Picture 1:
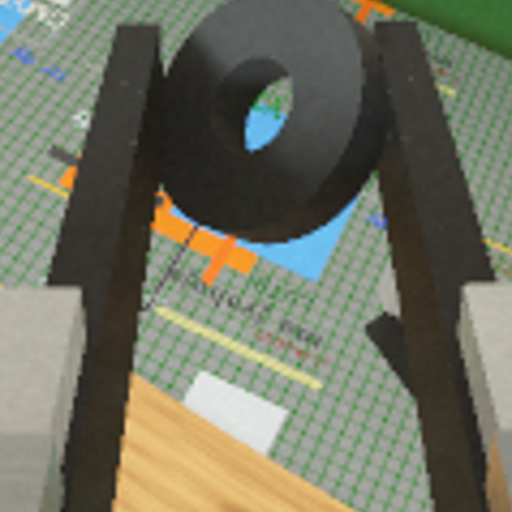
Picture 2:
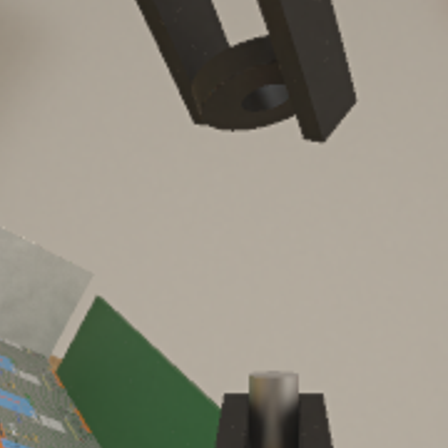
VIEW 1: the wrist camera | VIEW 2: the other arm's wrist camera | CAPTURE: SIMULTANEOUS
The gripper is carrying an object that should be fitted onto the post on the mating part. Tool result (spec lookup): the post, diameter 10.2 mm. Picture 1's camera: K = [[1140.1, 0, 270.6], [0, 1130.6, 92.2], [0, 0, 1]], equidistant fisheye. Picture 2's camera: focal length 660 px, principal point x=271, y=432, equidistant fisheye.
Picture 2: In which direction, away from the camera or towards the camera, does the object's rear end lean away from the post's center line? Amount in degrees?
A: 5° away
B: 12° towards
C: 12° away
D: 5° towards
C
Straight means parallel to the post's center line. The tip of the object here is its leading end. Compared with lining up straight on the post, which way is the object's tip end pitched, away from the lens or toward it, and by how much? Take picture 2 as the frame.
Toward the lens, 12°
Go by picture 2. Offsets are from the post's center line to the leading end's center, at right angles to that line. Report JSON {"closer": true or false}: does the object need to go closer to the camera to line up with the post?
{"closer": true}
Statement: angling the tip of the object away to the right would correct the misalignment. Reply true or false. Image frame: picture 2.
false
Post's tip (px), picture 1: x=409, y=288
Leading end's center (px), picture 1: x=285, y=122
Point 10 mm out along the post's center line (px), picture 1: x=400, y=273
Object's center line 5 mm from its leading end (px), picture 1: x=259, y=109
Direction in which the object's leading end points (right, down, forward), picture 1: [0.58, 0.32, 0.75]
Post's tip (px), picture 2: x=273, y=374
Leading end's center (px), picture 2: x=266, y=98
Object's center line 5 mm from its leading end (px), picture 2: x=260, y=79
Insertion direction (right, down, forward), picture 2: [0.00, 0.98, 0.21]
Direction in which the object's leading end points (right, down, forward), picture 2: [0.30, 0.95, 0.01]
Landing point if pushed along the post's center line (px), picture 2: x=266, y=369
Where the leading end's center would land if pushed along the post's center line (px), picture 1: x=372, y=253
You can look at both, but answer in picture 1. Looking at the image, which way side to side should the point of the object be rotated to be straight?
Left
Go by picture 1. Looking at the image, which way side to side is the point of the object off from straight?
Right
